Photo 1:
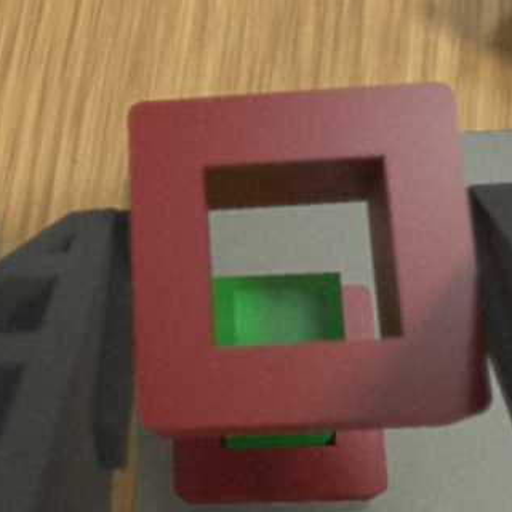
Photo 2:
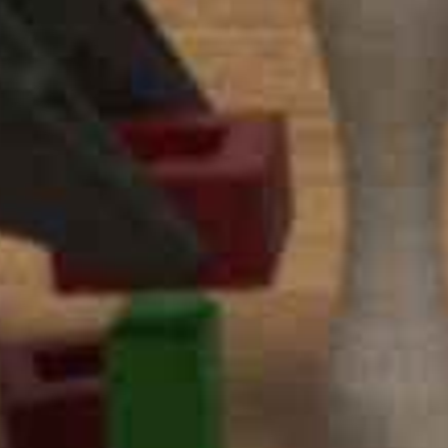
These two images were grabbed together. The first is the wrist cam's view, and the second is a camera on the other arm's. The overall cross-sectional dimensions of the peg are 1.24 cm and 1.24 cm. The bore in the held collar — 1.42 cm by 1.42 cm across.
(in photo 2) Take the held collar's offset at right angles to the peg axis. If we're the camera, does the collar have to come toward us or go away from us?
away from us

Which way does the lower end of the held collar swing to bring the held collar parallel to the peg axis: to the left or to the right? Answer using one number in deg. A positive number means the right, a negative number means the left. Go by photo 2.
-3.2

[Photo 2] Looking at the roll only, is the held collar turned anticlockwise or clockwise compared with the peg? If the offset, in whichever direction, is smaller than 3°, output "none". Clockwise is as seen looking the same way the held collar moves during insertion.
none
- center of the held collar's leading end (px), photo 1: (292, 283)
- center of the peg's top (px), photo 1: (280, 333)
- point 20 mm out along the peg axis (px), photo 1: (285, 281)
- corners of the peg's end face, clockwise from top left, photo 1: (233, 291), (322, 287), (329, 376), (237, 379)
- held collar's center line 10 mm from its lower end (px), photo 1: (297, 260)
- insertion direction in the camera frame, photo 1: [0.10, 0.34, 0.94]
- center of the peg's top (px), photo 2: (160, 304)
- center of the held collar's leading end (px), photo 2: (179, 254)
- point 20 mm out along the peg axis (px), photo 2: (151, 151)
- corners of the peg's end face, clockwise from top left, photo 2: (134, 291), (199, 293), (187, 318), (119, 316)
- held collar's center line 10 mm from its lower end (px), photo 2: (170, 177)
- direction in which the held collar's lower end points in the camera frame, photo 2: [0.11, 0.94, 0.31]
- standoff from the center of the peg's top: 7.1 mm
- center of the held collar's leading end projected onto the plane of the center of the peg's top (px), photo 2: (182, 308)
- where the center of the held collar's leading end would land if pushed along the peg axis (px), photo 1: (290, 302)
